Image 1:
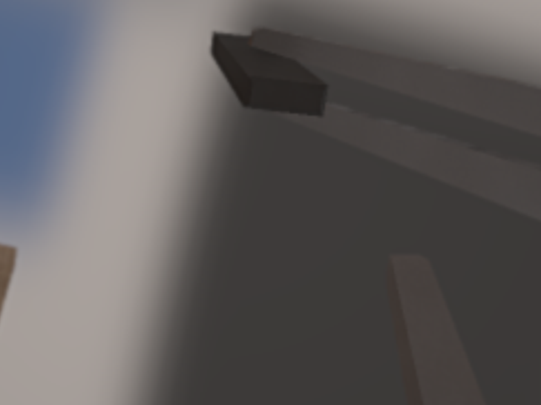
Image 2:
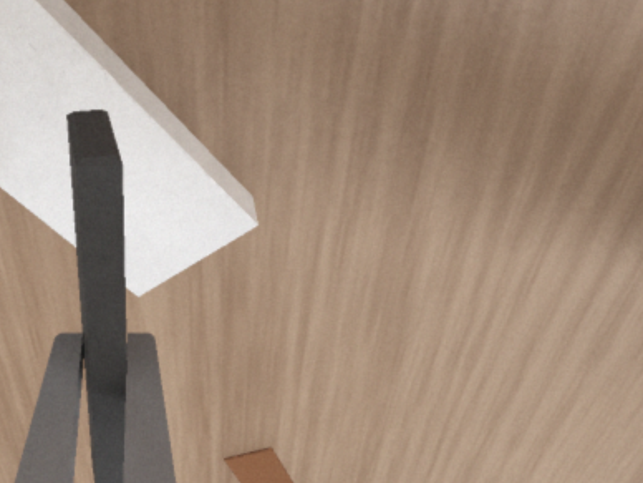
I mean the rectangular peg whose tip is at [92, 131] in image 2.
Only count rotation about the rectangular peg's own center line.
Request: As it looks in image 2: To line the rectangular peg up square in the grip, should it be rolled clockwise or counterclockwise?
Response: Clockwise

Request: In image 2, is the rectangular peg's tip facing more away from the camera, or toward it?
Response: Toward

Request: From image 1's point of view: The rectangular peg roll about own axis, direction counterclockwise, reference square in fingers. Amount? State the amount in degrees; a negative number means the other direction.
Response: 10

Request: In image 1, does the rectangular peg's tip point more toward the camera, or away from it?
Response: Toward
